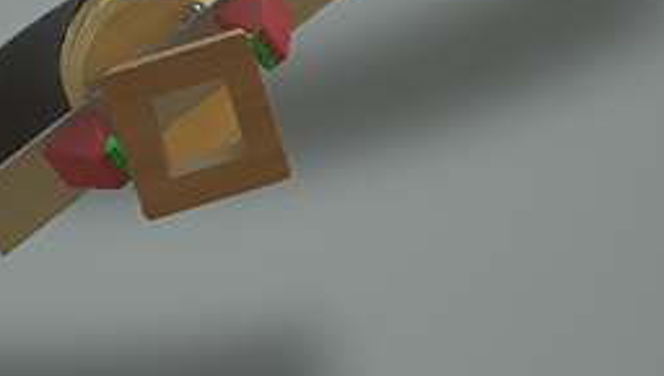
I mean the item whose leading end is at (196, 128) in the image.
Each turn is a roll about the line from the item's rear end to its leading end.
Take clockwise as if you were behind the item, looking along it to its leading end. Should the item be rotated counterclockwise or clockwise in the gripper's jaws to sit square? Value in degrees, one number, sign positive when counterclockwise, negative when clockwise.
-20

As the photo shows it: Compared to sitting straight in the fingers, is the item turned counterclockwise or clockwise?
clockwise

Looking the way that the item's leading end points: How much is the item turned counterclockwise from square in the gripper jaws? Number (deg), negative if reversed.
20

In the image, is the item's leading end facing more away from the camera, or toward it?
toward
